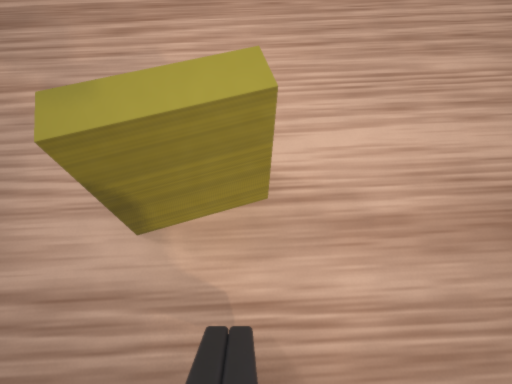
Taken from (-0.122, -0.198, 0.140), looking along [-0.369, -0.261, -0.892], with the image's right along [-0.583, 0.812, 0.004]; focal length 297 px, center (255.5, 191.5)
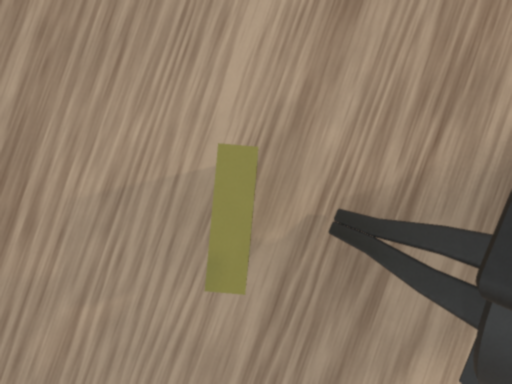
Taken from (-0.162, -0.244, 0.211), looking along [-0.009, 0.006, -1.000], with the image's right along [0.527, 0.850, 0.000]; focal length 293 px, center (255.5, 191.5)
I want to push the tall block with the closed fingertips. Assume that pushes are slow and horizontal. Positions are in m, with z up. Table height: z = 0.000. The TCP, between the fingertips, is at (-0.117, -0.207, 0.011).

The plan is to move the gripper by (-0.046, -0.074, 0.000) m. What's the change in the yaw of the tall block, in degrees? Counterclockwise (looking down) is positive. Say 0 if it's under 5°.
-34

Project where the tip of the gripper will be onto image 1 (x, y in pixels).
(170, 161)

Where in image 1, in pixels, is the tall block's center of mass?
(185, 160)
